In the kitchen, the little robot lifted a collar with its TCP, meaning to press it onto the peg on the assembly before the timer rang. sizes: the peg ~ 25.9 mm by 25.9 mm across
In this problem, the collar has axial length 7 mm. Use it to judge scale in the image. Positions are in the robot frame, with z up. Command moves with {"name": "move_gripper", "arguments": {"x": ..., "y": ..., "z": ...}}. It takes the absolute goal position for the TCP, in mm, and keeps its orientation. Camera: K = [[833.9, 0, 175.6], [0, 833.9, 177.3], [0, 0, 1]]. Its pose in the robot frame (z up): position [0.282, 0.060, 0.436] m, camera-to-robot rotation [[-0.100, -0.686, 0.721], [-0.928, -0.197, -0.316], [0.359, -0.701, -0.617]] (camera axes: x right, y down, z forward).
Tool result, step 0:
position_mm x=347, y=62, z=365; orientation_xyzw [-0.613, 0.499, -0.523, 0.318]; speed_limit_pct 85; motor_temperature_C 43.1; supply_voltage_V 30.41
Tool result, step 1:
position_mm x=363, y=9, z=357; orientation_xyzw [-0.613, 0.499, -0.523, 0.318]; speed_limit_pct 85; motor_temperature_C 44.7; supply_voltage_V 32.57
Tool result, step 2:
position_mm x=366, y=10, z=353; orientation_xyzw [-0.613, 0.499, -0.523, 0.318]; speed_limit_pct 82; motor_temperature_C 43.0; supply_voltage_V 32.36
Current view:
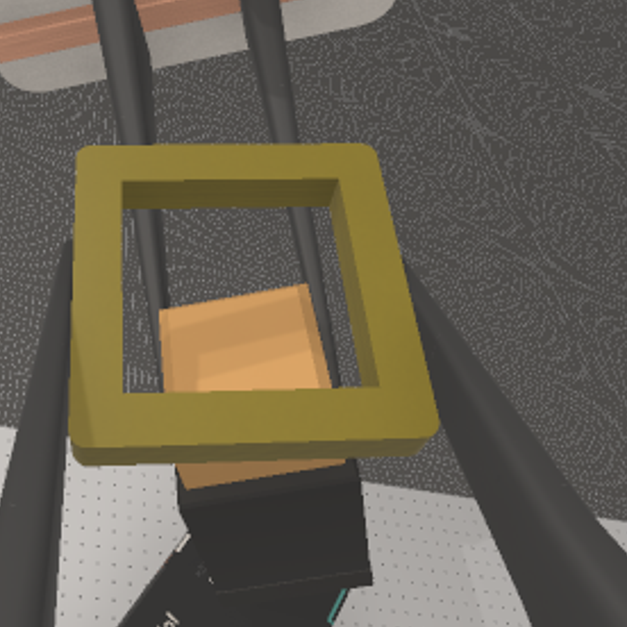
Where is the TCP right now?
x=366, y=10, z=353
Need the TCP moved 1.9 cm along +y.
{"name": "move_gripper", "arguments": {"x": 366, "y": 29, "z": 353}}
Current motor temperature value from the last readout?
43.0 C
